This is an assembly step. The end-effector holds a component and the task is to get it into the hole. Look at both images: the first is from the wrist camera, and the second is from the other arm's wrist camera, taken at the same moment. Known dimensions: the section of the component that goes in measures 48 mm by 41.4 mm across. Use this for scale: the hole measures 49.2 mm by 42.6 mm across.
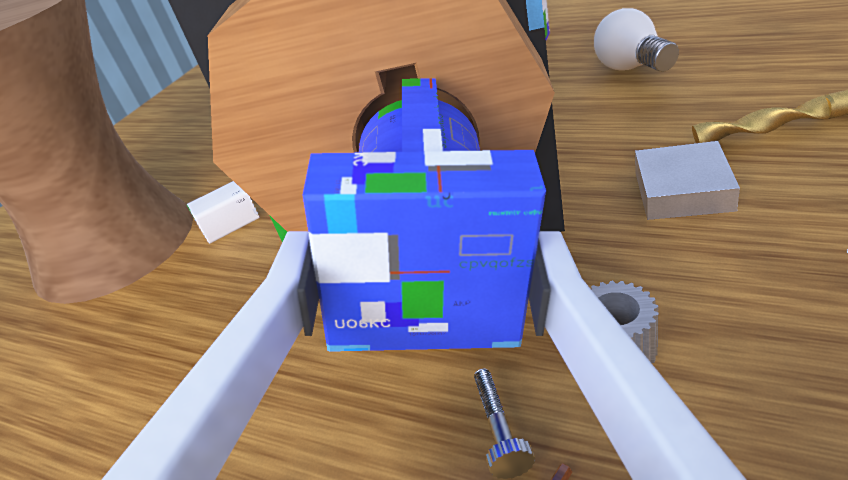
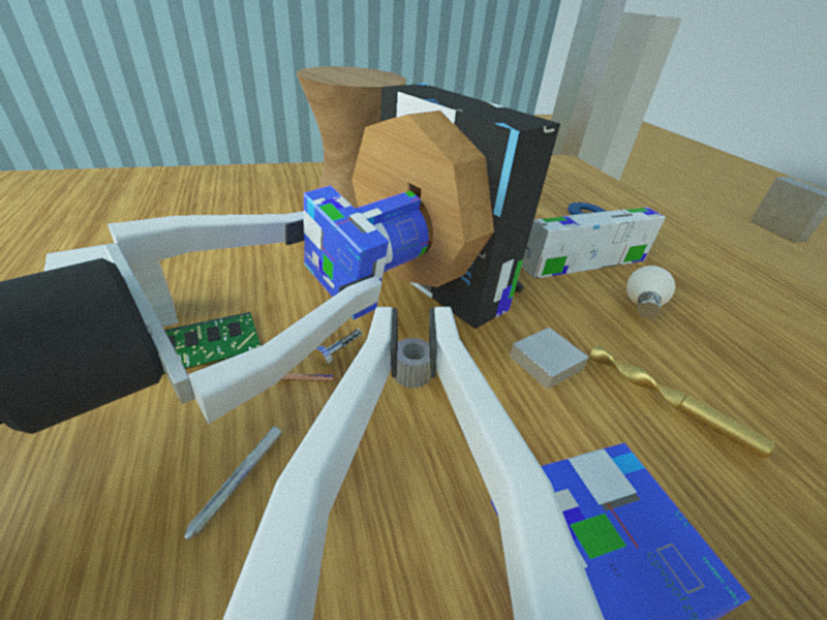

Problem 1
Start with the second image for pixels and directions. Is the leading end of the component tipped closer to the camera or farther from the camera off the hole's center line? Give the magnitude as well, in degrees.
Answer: closer, 1 degree
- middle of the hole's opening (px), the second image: (411,225)
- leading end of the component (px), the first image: (419,151)
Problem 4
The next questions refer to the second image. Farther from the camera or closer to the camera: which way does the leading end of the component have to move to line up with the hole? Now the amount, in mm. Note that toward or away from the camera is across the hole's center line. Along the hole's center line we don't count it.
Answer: farther, 0.1 mm
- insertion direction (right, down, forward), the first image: [-0.01, -0.62, 0.78]
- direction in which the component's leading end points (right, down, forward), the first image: [-0.03, -0.65, 0.76]
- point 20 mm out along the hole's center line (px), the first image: (415,175)
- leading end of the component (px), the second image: (407,228)
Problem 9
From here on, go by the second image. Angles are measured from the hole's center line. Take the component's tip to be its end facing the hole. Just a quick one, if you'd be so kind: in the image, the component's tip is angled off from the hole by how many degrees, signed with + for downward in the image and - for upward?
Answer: -3°
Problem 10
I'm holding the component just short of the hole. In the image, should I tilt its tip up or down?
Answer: Down
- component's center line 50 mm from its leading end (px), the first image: (423,247)
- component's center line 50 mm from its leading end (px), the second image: (347,252)
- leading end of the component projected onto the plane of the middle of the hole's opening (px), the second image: (411,227)
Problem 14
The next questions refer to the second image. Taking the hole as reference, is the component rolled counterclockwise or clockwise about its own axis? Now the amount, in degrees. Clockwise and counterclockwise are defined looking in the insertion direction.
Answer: clockwise, 13 degrees
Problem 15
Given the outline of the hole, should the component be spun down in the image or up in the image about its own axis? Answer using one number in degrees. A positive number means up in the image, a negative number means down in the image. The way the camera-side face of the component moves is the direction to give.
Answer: 13
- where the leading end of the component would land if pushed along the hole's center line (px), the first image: (419,146)
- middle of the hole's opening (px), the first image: (415,144)
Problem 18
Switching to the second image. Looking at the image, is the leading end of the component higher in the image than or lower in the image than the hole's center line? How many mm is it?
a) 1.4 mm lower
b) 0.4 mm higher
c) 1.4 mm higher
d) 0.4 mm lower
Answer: a
